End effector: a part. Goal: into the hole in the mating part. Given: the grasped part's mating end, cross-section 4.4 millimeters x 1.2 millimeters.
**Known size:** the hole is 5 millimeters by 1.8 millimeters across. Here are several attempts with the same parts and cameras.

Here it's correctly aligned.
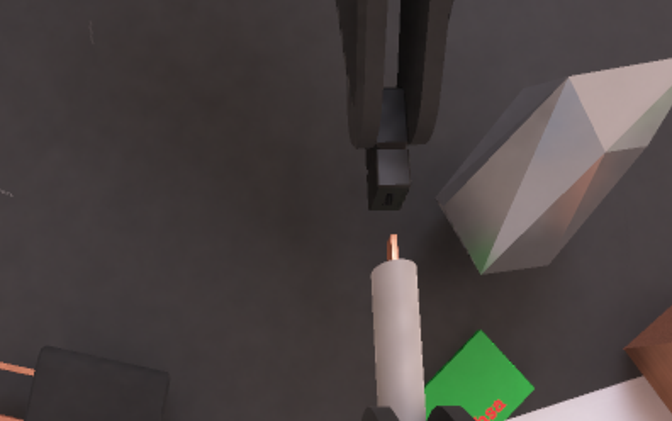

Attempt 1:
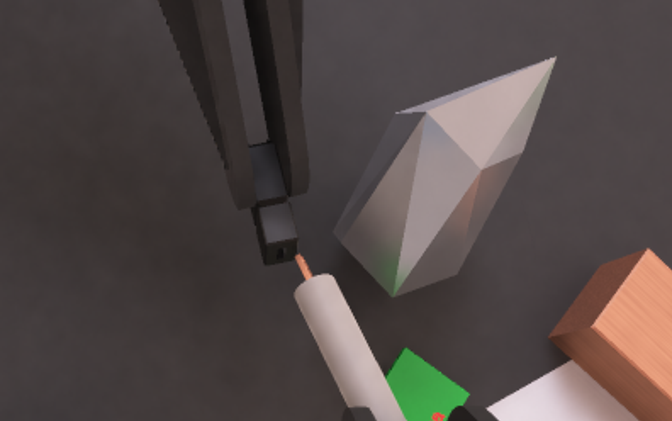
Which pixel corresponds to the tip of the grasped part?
(299, 258)

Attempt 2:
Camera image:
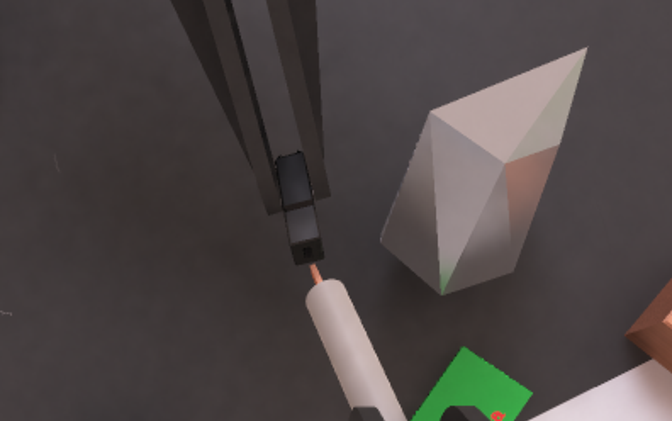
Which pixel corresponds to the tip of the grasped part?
(313, 269)

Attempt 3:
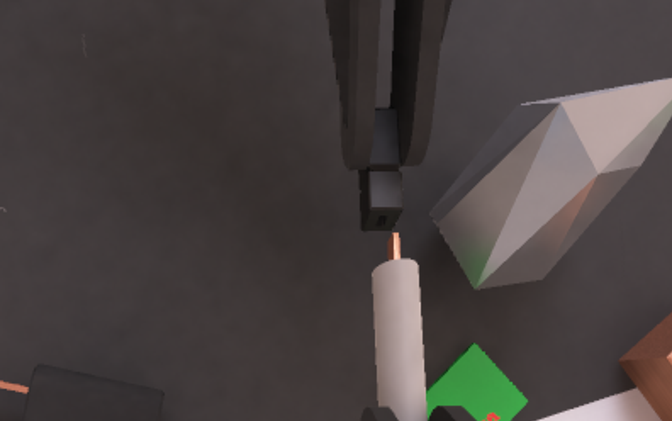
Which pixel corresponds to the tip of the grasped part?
(393, 237)

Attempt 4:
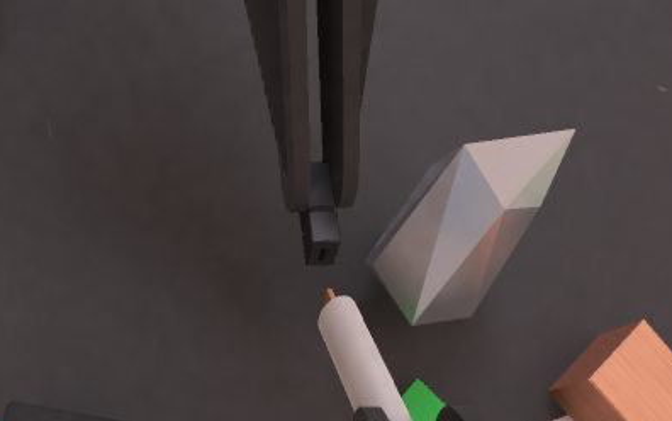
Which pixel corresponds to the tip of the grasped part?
(327, 295)

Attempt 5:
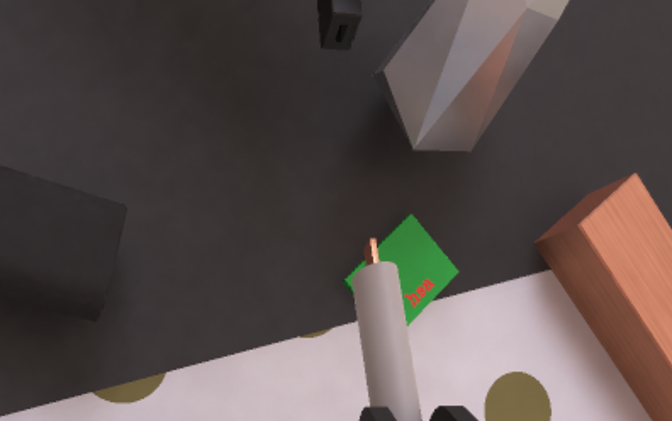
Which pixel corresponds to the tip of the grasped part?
(369, 243)

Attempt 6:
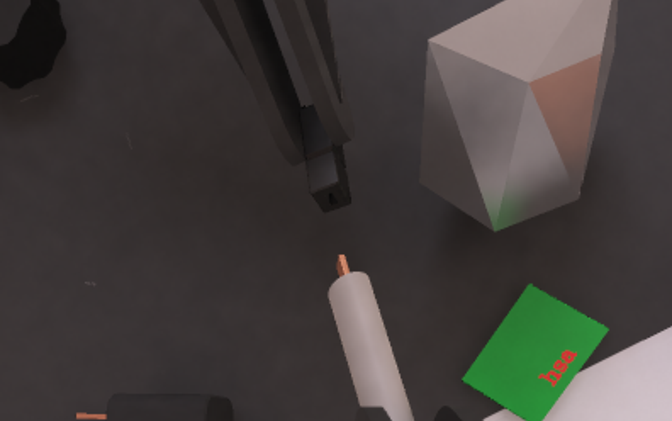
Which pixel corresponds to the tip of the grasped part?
(340, 260)

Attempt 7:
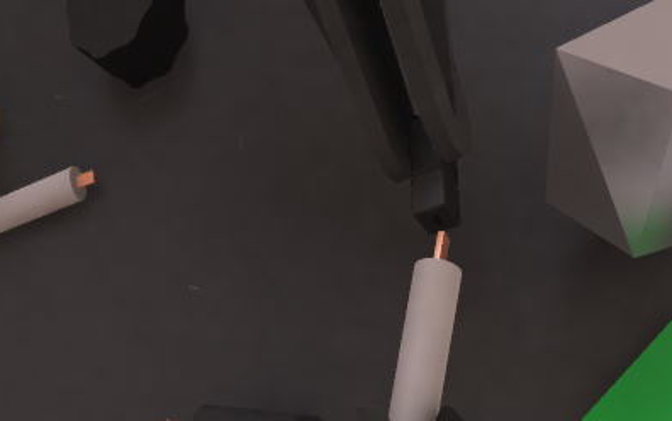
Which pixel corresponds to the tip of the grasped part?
(443, 235)
